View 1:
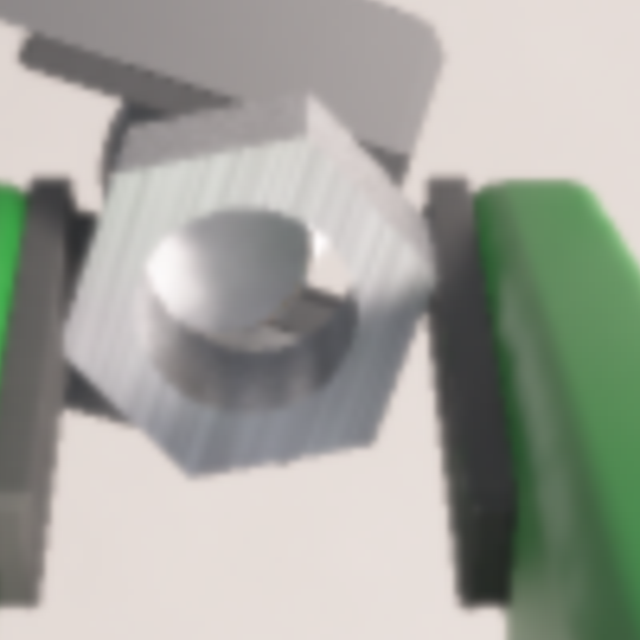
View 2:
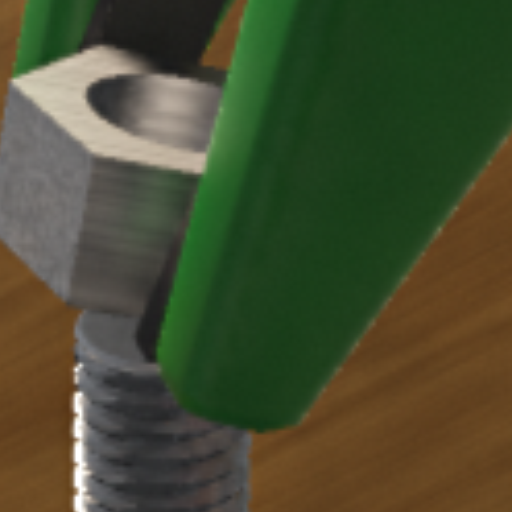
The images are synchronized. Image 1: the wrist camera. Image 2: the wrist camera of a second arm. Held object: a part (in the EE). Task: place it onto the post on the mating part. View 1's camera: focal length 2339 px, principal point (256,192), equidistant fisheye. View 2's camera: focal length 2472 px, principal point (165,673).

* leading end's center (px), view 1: (252,254)
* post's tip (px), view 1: (220,246)
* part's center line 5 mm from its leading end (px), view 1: (248,296)
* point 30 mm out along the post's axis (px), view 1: (205,384)
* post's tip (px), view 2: (163,324)
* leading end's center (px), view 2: (153,261)
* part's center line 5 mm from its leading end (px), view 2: (176,153)
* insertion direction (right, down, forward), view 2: [0.00, 0.82, 0.58]
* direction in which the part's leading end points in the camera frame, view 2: [-0.19, 0.82, 0.54]
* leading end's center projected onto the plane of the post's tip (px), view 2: (154,311)
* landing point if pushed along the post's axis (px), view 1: (252,246)
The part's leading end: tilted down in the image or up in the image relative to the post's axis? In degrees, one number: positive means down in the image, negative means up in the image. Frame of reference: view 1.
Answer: -11
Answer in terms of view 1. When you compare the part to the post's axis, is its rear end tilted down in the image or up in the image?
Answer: down
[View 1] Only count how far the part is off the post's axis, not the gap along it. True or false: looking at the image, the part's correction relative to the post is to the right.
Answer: False
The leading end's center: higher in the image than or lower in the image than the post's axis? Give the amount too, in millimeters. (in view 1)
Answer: 0.0 mm
